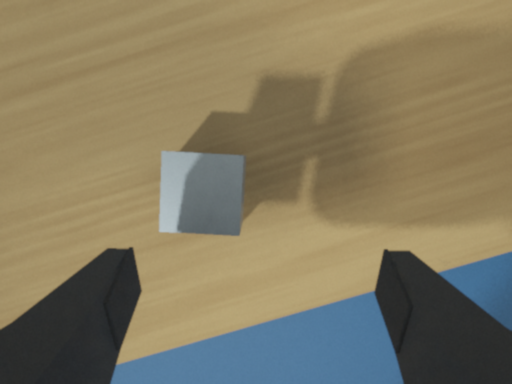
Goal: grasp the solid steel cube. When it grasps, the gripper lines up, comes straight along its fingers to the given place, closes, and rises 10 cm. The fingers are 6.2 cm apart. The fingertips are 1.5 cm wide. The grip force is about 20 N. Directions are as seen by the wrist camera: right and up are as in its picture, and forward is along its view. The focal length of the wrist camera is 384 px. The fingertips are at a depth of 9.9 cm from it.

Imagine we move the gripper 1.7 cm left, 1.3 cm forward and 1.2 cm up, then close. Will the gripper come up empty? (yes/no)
yes

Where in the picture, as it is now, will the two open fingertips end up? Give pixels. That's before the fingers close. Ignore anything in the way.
(93, 219) and (305, 221)
